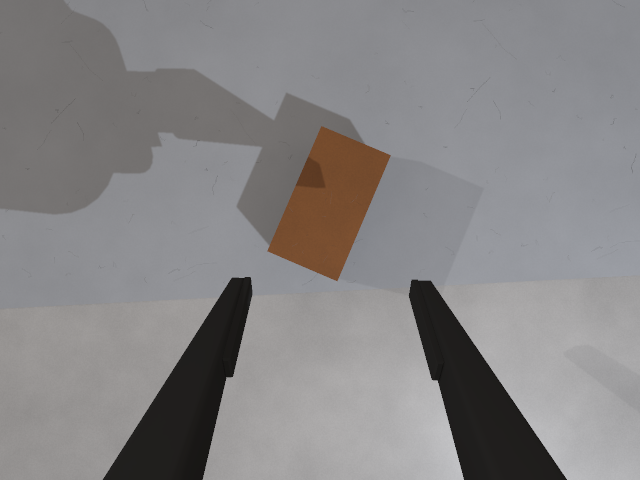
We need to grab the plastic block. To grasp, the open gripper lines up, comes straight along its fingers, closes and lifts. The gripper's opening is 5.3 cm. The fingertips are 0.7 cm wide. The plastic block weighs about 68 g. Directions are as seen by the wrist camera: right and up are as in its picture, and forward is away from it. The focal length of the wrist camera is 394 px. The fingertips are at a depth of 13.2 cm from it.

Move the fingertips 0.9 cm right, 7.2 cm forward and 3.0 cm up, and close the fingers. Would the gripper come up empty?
Yes.

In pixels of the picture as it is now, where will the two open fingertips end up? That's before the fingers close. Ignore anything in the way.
(292, 211) and (395, 213)
